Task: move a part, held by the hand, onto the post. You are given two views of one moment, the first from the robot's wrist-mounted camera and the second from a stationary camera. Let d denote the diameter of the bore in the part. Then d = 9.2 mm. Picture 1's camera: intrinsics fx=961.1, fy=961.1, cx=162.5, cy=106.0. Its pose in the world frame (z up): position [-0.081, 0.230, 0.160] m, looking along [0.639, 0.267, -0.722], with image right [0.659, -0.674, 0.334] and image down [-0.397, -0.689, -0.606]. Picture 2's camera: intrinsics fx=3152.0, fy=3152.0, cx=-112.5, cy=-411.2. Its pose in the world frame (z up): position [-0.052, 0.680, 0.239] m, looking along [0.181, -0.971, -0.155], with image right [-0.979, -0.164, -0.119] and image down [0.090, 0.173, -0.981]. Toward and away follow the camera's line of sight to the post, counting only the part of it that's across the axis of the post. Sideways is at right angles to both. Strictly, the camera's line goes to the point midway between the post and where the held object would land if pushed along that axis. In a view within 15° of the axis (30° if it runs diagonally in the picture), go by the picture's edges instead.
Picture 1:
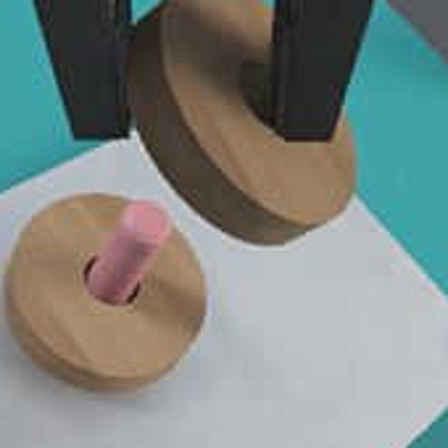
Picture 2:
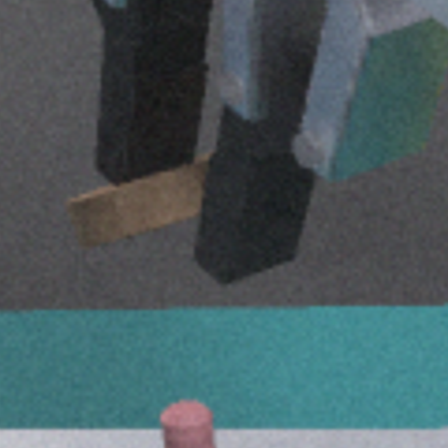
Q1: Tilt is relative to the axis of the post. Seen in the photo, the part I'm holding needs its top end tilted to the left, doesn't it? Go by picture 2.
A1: No

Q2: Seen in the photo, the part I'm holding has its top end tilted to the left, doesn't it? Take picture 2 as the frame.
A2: Yes

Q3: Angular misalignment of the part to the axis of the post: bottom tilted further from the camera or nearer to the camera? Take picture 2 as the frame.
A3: Nearer

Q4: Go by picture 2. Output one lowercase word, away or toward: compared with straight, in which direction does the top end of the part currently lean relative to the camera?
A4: away

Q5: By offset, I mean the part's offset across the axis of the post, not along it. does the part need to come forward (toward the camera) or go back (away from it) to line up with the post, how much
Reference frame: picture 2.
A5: forward, 2.2 mm

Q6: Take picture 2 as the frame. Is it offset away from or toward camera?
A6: Away
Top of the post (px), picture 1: (149, 218)
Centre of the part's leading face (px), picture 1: (224, 122)
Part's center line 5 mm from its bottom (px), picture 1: (254, 102)
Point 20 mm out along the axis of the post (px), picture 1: (200, 136)
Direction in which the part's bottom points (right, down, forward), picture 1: [-0.66, 0.47, 0.59]
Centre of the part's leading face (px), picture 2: (187, 214)
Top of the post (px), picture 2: (185, 409)
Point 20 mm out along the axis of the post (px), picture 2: (170, 276)
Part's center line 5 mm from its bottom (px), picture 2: (175, 180)
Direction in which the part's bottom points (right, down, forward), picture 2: [0.30, 0.94, -0.17]
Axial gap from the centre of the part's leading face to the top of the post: 28.1 mm
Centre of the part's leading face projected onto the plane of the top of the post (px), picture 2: (207, 400)
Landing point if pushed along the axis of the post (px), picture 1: (148, 241)

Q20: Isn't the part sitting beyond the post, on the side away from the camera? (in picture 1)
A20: No
